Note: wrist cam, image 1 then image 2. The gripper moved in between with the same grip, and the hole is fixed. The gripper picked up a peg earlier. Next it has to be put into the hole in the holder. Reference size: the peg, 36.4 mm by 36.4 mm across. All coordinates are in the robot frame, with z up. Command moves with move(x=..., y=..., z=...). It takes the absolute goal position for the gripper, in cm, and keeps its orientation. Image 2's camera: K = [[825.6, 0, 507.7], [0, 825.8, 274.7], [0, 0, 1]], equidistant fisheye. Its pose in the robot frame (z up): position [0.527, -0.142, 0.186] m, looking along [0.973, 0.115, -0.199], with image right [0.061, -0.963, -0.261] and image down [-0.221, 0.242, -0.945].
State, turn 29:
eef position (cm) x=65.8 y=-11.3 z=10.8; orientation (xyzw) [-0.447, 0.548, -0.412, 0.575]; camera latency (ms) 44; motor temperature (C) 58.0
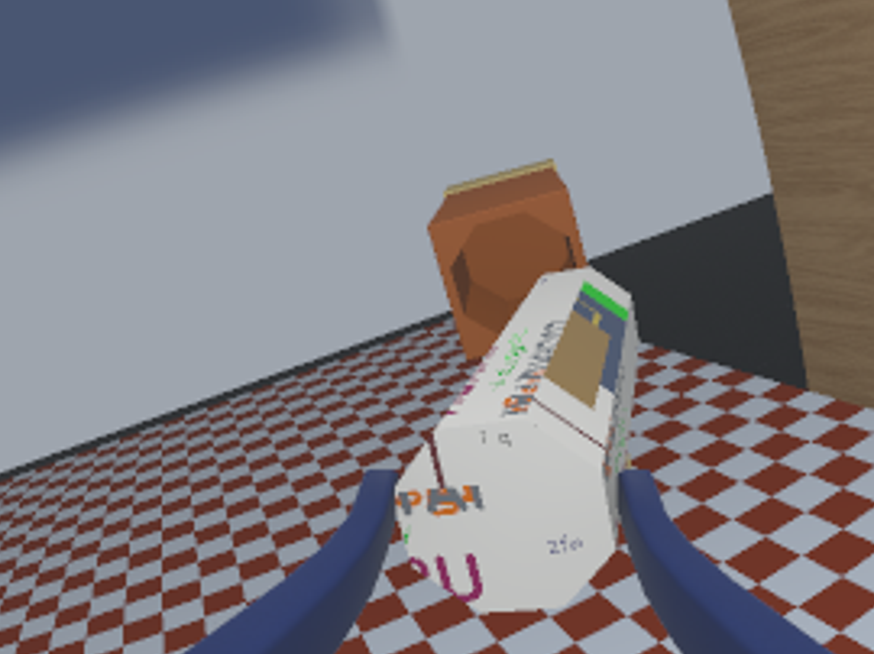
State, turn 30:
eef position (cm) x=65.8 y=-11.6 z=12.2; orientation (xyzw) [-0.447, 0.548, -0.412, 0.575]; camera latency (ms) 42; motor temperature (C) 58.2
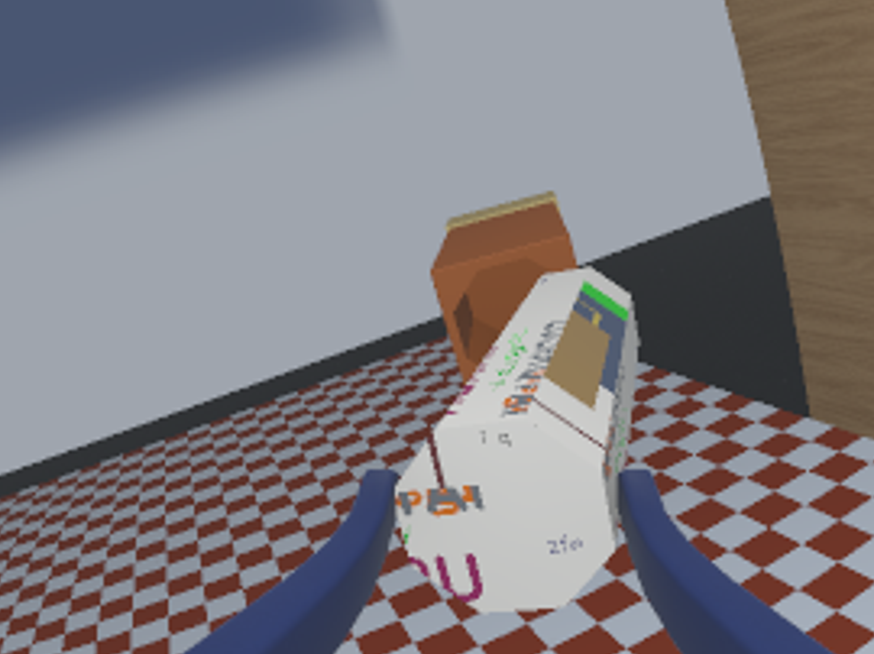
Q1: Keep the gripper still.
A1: move(x=65.8, y=-11.6, z=12.2)
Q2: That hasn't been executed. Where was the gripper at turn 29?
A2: x=65.8 y=-11.3 z=10.8
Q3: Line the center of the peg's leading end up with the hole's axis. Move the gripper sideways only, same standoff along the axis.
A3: move(x=65.7, y=-9.8, z=12.7)
